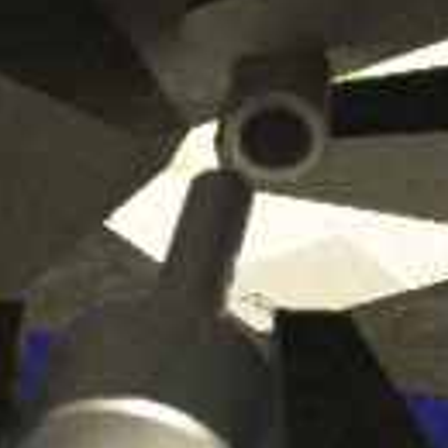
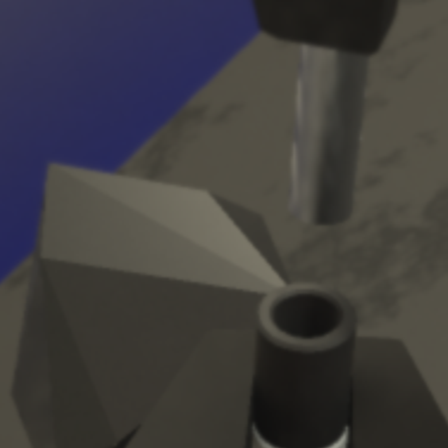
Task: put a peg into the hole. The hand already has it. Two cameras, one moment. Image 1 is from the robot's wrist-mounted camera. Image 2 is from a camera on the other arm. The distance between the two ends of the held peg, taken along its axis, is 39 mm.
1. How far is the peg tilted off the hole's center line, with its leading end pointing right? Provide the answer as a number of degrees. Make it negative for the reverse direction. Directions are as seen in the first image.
5.8
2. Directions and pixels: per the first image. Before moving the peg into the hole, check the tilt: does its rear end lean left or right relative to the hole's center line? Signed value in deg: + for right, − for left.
-5.8
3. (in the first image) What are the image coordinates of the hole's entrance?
[276, 140]
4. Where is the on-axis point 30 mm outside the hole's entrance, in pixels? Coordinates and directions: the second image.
[320, 37]
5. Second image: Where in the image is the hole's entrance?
[306, 313]
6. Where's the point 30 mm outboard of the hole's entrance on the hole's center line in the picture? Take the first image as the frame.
[263, 346]
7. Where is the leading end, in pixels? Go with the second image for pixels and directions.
[320, 208]
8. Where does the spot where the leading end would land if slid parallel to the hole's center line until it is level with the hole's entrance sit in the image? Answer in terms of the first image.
[226, 139]
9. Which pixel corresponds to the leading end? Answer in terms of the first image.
[220, 196]
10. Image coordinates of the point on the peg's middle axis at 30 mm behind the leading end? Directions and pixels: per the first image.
[153, 421]
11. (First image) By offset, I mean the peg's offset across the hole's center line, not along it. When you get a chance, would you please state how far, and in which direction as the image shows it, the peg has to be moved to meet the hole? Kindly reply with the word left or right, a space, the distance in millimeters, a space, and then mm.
right 4.5 mm
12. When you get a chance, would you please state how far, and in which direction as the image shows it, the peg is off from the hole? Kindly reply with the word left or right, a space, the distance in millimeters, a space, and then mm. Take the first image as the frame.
left 4.5 mm
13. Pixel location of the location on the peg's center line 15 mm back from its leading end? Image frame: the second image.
[334, 63]
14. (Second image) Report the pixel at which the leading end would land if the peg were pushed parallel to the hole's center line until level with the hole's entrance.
[316, 283]
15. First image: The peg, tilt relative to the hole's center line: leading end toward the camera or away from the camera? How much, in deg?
away, 0.2°
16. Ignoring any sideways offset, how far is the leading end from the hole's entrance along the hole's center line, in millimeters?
9.4 mm
